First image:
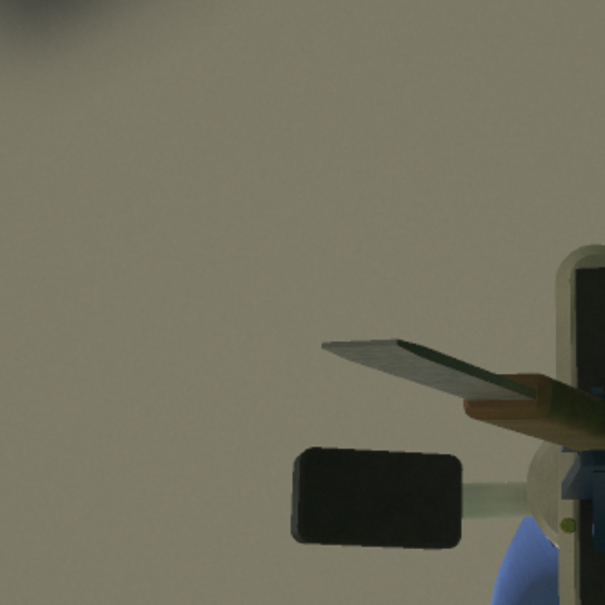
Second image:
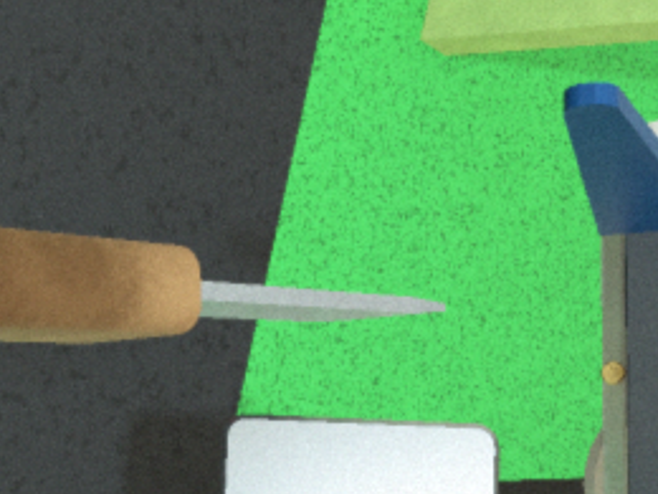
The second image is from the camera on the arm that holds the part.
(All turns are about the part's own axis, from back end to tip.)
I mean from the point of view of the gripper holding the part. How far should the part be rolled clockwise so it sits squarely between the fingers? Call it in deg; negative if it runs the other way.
4.1
